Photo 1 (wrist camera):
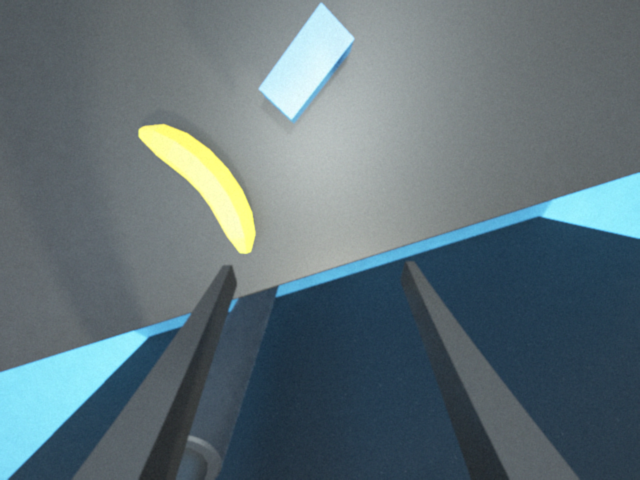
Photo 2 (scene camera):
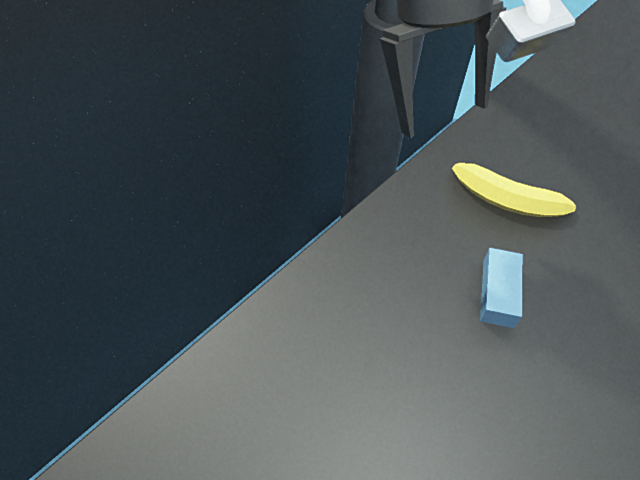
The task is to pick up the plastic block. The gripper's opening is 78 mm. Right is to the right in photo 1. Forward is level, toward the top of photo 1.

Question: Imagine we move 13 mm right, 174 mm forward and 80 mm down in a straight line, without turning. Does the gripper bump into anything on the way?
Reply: No.
